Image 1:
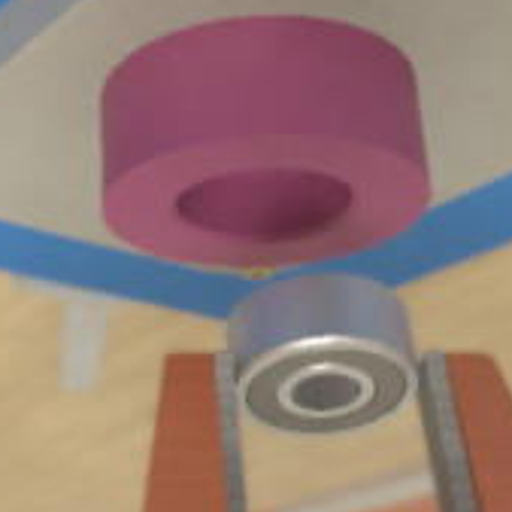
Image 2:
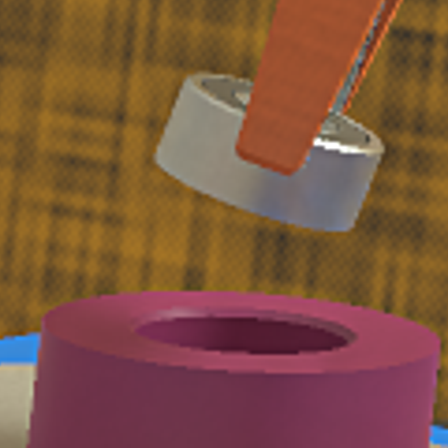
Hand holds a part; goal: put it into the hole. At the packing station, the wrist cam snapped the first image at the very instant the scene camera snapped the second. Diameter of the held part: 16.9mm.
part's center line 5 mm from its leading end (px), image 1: [323, 374]
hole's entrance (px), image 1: [263, 208]
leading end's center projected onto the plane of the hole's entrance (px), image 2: [237, 340]
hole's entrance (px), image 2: [243, 330]
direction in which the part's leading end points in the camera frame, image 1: [0.00, -0.73, 0.68]

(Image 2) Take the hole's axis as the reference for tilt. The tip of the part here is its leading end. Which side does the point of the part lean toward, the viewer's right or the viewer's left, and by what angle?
The viewer's left, 15°
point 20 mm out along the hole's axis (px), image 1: [278, 413]

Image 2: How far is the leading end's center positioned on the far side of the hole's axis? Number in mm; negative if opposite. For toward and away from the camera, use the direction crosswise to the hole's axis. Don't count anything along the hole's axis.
-4.1

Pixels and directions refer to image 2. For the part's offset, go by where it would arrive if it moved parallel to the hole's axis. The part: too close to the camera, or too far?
Too close
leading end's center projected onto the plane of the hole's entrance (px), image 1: [305, 208]
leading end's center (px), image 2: [254, 190]
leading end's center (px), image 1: [316, 327]
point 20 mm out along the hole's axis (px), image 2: [271, 85]
